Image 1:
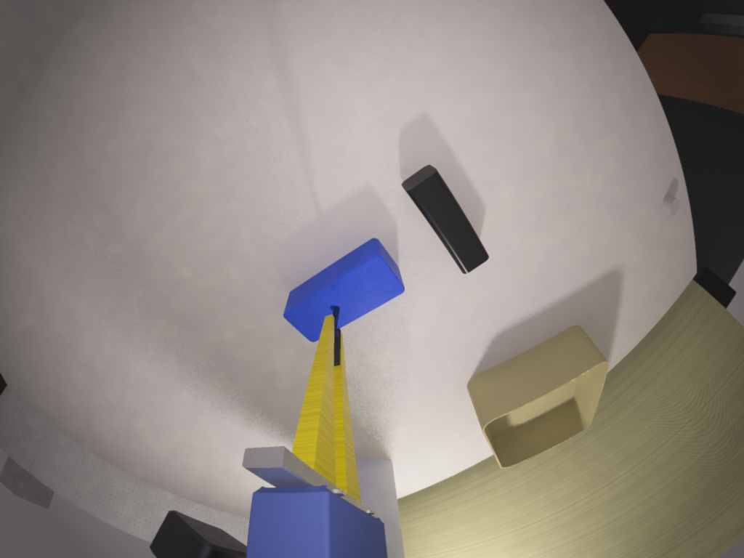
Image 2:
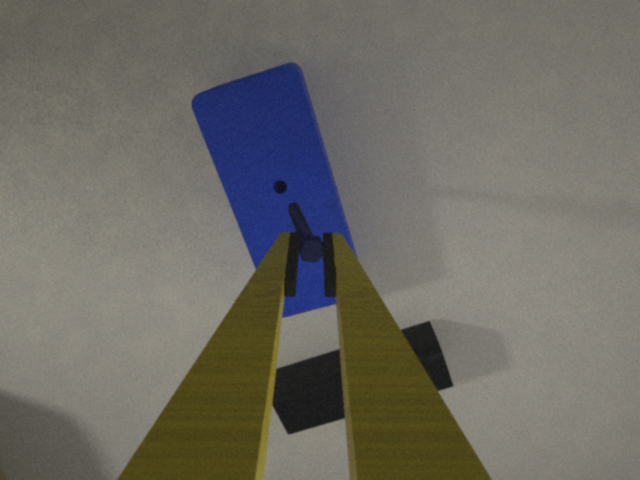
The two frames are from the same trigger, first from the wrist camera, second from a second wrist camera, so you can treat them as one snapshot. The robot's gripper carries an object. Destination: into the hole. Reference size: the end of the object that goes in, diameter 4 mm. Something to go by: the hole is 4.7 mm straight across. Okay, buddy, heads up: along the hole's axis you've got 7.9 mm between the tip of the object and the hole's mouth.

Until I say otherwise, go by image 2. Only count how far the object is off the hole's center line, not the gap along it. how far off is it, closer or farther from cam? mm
farther, 3.5 mm
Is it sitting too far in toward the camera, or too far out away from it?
Too far out away from it
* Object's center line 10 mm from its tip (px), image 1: (335, 315)
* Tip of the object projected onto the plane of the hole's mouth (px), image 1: (337, 301)
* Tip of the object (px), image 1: (336, 308)
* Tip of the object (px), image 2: (293, 207)
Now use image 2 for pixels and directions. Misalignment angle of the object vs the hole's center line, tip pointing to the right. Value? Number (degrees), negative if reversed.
-11
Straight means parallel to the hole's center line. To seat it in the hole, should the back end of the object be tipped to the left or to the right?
left
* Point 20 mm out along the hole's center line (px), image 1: (332, 327)
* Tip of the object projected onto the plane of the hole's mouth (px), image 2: (294, 200)
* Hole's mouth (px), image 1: (333, 308)
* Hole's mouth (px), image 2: (279, 187)
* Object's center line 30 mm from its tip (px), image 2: (310, 246)
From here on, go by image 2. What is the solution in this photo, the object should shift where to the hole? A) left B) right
A
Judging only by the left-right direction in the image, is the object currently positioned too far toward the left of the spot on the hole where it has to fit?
No
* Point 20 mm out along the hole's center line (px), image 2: (275, 206)
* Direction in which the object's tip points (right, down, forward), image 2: [-0.19, -0.39, 0.90]
